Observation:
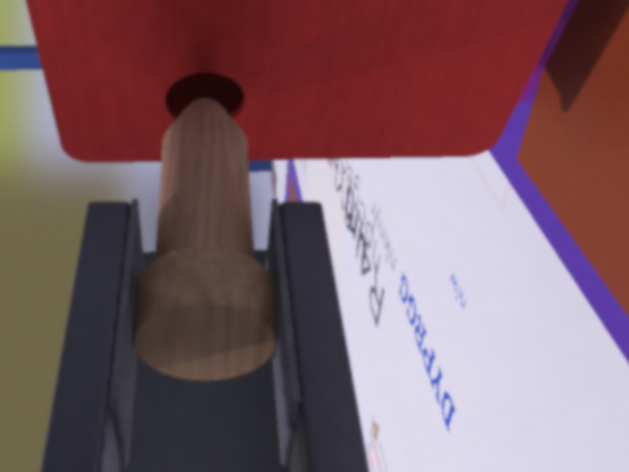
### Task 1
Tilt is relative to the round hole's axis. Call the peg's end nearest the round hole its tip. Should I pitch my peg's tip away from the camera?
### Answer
No.
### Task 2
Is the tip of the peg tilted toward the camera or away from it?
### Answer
away
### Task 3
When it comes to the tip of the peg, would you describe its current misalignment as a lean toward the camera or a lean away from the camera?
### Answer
Away
